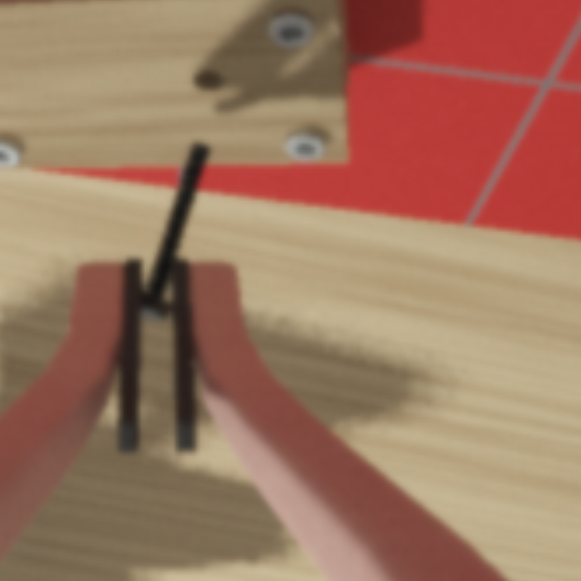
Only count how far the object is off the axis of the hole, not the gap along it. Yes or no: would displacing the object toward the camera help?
Yes
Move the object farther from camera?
No
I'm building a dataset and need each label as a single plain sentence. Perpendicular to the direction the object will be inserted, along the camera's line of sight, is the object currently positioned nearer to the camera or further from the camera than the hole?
It is positioned further from the camera.
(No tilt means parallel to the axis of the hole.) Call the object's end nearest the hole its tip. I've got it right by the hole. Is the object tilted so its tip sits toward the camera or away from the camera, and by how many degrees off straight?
Tip toward the camera, 14.3°
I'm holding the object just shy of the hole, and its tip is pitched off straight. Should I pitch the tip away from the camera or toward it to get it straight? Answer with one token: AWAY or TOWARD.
AWAY
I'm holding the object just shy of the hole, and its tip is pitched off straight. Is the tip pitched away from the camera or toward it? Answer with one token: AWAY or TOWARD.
TOWARD
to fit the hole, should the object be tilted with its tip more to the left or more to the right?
left
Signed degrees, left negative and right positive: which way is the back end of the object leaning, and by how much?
-11.3°
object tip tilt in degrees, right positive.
11.3
